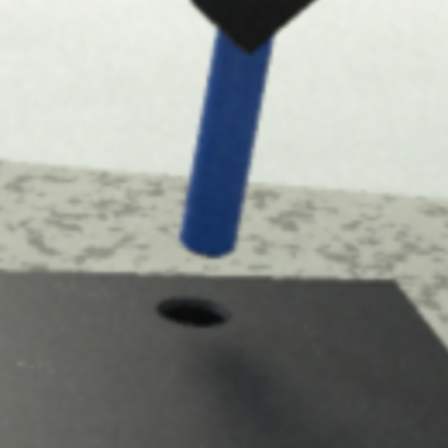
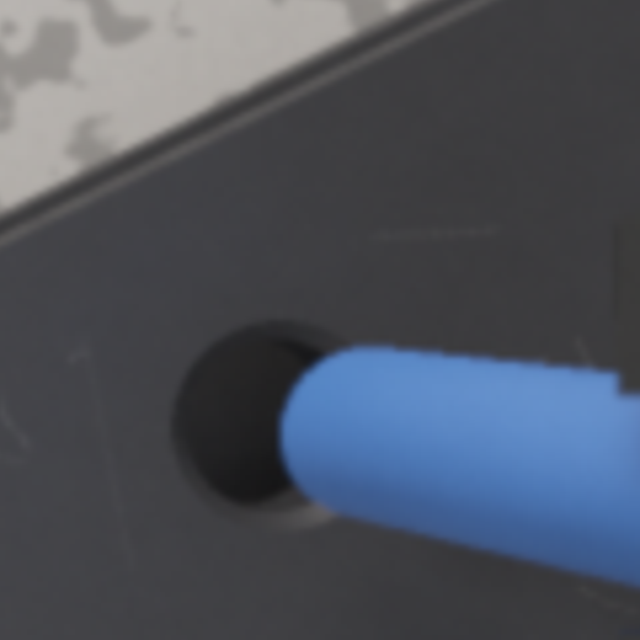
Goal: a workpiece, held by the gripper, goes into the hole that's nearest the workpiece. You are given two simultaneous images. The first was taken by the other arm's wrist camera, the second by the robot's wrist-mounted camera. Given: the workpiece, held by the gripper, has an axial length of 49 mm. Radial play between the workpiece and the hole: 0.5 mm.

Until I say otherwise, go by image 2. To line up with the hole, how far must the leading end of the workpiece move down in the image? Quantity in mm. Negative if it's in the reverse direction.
+0.2

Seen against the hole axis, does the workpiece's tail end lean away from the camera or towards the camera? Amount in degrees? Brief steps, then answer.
If it were straight, the workpiece would be seen about 18° from end-on
It's seen about 23° from end-on
Its tail end leans 23 - 18 = 5° away from the camera, so its leading end points towards the camera
=> 5° away

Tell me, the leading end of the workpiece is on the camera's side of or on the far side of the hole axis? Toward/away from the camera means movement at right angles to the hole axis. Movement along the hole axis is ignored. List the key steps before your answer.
Image 2: leading end at (358, 431), hole at (279, 426)
Image 1: leading end at (206, 248), hole at (193, 311)
Let g be the gap along the axis, d the offset away from image 2's camera, and s the offset downward in image 2
s ≈ -0.2 mm
In image 2 it looks 3.7 mm out along the axis: 0.28 g + 0.96 d = 3.7
In image 1 it looks 9.2 mm out along the axis: 0.93 g - 0.13 d - 0.34 s = 9.2
Solving: g = 10.0 mm, d = 1.0 mm
=> far side

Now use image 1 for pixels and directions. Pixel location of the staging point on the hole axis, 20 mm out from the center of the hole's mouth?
(206, 181)

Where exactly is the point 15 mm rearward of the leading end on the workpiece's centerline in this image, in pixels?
(223, 152)

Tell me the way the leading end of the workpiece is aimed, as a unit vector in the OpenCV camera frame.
[-0.15, 0.95, 0.28]

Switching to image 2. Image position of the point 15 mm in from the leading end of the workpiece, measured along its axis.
(498, 455)

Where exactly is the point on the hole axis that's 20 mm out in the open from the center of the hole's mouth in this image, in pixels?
(410, 442)

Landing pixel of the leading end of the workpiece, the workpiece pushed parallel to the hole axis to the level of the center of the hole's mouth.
(296, 424)

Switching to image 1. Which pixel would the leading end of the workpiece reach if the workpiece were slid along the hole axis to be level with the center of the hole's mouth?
(199, 312)

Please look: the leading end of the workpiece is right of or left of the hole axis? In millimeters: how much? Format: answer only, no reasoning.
0.9 mm right

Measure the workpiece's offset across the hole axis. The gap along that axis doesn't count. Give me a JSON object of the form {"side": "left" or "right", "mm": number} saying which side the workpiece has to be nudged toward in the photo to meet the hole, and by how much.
{"side": "left", "mm": 0.9}
